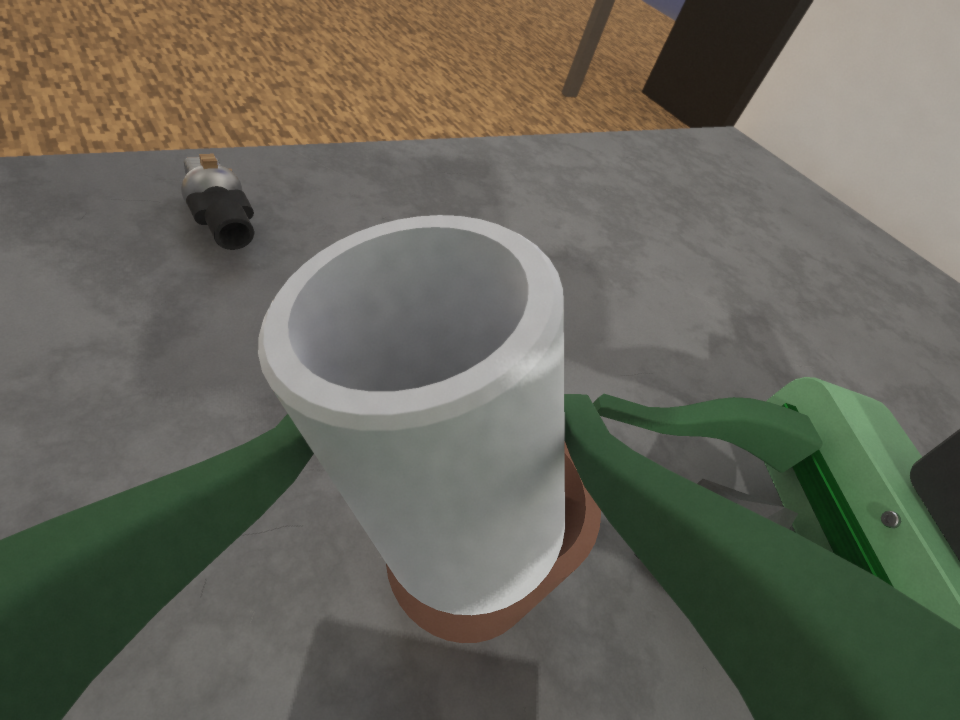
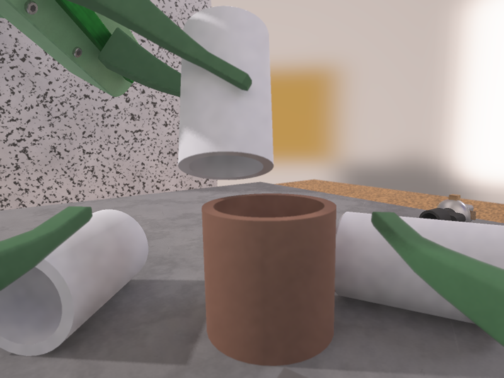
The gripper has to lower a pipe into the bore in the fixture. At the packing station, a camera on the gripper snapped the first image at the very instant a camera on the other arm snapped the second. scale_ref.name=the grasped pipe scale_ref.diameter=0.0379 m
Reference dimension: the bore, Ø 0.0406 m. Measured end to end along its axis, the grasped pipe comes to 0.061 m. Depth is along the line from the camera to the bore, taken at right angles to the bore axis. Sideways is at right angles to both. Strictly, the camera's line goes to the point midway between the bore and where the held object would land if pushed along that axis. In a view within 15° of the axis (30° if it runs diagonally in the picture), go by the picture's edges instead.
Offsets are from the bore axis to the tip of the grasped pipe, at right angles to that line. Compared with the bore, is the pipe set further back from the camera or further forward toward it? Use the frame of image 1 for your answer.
Further forward
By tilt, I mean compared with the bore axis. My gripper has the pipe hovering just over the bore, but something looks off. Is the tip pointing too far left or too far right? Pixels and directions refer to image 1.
Too far right.
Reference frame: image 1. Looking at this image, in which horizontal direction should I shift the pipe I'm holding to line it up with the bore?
To the right.
